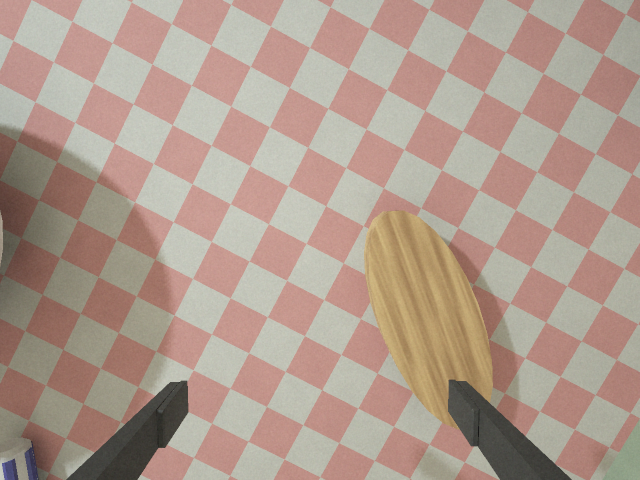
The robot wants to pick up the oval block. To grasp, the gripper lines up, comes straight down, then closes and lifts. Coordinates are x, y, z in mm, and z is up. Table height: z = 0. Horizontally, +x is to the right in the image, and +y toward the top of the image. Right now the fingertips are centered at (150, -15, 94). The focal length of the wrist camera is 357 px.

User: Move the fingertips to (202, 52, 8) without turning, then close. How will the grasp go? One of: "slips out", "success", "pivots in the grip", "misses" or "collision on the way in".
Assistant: slips out

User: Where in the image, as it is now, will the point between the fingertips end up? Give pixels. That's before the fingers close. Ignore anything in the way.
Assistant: (405, 211)

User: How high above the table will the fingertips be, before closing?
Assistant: 8 mm

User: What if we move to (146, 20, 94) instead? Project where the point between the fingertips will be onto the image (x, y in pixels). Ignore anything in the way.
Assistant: (306, 300)

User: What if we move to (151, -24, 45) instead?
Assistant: (319, 362)

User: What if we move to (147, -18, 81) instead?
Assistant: (309, 386)

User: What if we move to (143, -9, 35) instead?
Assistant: (304, 326)

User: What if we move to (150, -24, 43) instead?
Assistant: (318, 360)
